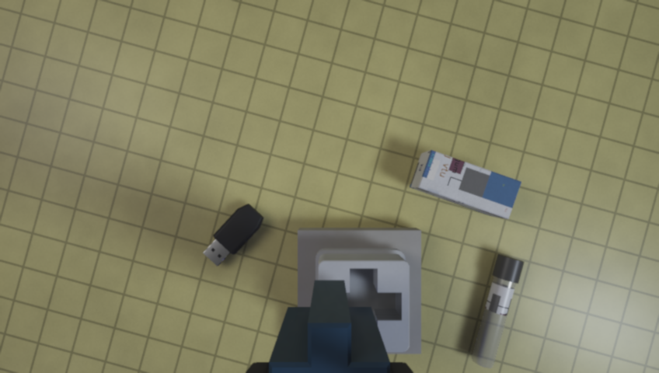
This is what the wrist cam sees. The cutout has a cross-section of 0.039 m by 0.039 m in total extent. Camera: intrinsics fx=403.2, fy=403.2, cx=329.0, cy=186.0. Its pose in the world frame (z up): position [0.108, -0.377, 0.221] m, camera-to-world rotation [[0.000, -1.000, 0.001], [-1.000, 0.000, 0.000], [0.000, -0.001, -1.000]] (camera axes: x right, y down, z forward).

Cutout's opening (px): (363, 306)
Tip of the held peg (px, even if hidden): (329, 320)
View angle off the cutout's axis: 17 deg
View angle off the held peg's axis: 18 deg
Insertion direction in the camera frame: [0.00, 0.00, 1.00]
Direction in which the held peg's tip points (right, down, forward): [0.00, 0.00, 1.00]
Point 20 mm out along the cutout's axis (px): (367, 319)
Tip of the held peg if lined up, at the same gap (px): (366, 317)
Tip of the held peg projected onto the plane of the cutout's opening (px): (329, 309)
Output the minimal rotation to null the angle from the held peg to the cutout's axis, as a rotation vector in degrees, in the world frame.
[0, 0, 0]
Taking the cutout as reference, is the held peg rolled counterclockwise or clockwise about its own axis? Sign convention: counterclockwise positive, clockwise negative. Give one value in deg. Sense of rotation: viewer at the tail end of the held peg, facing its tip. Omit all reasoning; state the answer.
0
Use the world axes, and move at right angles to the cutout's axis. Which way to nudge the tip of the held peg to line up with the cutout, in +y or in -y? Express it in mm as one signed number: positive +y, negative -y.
-17
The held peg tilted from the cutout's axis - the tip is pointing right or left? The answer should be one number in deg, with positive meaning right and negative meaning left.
0
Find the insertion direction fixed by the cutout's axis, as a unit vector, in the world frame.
[0.00, 0.00, -1.00]
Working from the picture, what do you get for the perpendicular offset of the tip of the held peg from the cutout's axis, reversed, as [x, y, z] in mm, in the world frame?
[1.4, -17.5, 0.0]
